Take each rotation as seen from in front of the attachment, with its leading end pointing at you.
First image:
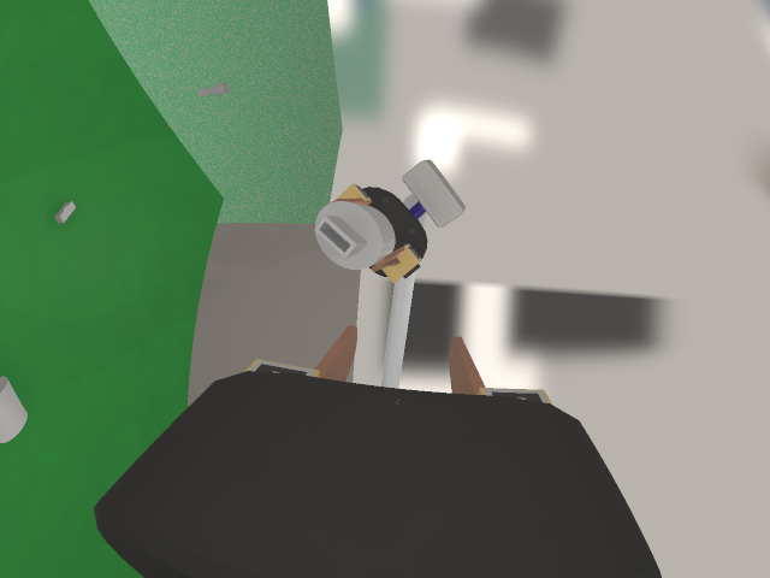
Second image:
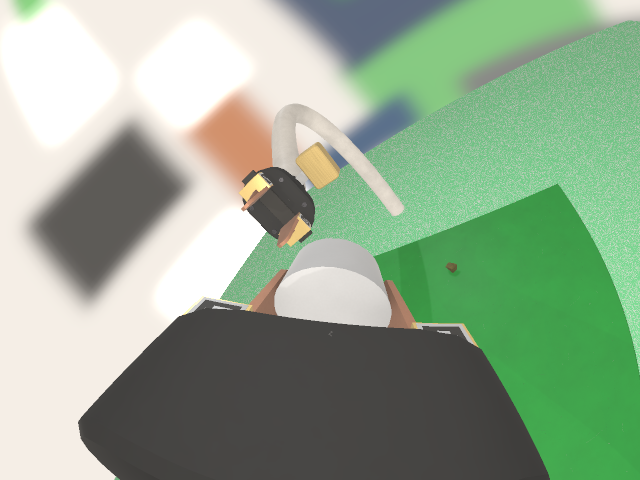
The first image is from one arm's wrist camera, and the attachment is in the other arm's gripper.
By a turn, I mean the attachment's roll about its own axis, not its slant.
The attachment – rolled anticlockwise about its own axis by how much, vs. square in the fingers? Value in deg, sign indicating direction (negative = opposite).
8

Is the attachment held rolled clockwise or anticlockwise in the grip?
anticlockwise
